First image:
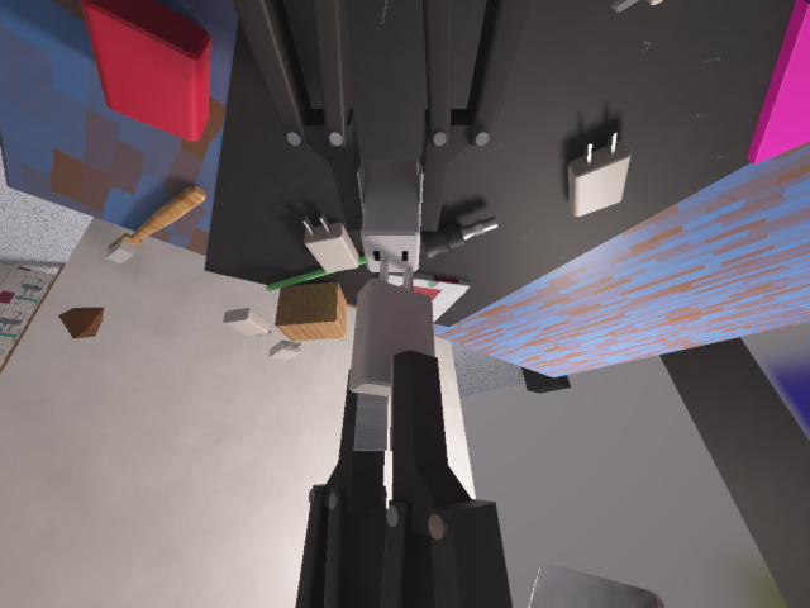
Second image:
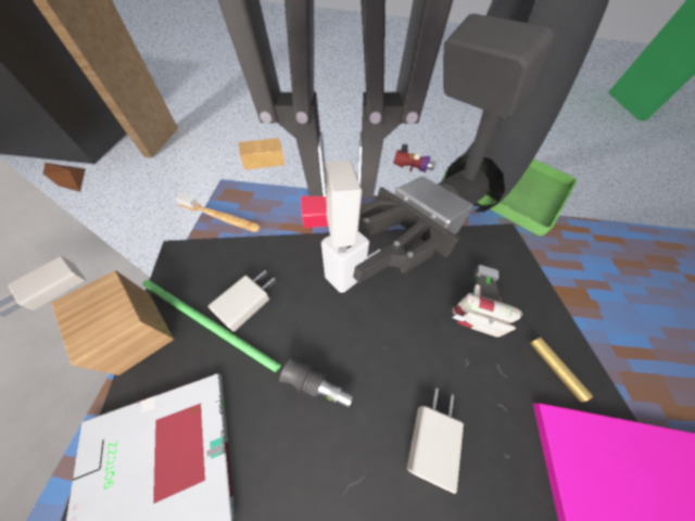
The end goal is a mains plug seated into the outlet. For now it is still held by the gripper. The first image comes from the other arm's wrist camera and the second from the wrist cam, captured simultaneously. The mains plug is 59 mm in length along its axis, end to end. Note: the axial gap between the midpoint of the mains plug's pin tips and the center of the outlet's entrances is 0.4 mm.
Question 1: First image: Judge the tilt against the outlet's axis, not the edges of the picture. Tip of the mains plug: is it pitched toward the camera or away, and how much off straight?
Away, 2°
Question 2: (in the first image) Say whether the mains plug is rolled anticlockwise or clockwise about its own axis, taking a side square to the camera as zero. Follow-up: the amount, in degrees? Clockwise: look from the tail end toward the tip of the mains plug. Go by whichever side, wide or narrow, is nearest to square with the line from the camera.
Clockwise, 28°
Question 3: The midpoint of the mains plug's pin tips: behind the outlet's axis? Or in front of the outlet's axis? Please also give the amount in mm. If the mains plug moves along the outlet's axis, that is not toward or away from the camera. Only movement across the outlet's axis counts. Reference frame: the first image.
Behind, 6.1 mm
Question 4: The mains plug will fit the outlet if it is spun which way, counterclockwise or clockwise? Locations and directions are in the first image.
counterclockwise
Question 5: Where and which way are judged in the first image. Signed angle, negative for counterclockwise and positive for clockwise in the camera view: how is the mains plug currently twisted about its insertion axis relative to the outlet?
31°
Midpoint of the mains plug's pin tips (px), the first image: (396, 264)
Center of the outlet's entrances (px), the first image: (390, 255)
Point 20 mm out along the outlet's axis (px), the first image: (389, 294)
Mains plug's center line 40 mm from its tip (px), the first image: (394, 343)
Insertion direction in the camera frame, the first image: [0.00, -0.88, 0.47]
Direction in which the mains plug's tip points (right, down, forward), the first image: [0.00, -0.86, 0.50]
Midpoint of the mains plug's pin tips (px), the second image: (340, 246)
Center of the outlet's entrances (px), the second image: (344, 240)
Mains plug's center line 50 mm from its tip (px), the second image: (342, 189)
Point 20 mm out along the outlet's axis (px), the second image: (345, 221)
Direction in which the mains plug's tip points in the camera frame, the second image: [-0.04, 0.61, 0.79]
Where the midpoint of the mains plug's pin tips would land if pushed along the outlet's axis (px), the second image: (340, 246)
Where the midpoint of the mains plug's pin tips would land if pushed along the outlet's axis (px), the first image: (396, 264)
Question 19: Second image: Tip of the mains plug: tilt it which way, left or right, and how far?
2° to the right
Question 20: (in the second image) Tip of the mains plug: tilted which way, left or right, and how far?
2° to the left
